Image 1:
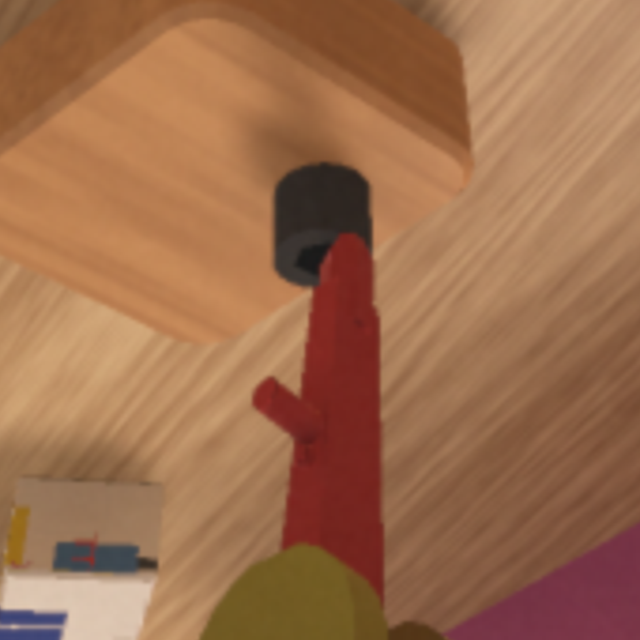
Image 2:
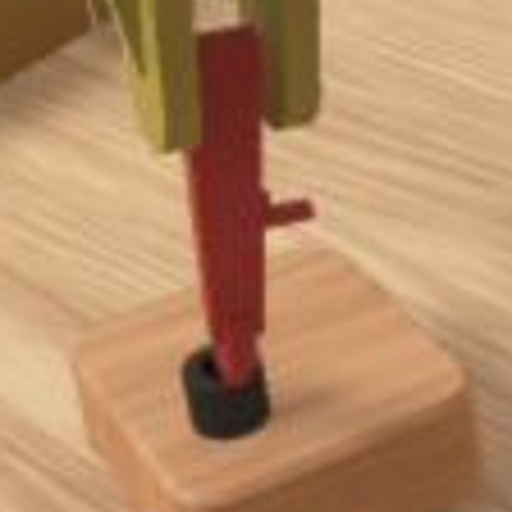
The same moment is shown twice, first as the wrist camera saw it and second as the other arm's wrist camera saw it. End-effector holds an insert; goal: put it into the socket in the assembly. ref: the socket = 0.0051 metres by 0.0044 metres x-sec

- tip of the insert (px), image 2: (238, 378)
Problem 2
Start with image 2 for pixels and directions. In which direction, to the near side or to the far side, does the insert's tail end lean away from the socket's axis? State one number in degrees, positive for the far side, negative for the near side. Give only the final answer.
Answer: 1
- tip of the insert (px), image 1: (349, 241)
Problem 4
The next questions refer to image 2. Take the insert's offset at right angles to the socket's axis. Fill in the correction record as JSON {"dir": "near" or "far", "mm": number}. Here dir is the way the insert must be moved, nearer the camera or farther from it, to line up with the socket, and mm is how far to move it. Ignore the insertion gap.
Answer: {"dir": "far", "mm": 3.2}
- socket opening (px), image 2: (221, 365)
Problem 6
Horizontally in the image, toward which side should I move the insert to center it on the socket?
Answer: The left.
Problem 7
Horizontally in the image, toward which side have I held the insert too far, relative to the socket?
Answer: The right.
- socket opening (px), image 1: (322, 259)
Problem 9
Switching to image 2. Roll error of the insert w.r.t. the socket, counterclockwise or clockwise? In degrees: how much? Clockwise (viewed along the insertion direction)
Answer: clockwise, 7°
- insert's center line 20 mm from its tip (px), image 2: (226, 210)
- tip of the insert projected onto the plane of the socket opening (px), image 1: (349, 238)
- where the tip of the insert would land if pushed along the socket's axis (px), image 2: (239, 380)
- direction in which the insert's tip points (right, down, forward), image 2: [0.05, 0.90, 0.44]
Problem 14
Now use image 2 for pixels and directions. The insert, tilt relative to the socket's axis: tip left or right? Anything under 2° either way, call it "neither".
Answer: left
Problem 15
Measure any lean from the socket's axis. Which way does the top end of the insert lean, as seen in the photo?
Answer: Right
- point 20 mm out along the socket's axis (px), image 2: (192, 204)
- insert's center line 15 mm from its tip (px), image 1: (340, 408)
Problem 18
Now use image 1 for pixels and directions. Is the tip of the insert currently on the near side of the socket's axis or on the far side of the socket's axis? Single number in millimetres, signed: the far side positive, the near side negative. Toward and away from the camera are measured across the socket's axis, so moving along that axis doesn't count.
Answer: -2.8
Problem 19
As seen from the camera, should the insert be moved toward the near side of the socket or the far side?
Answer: far
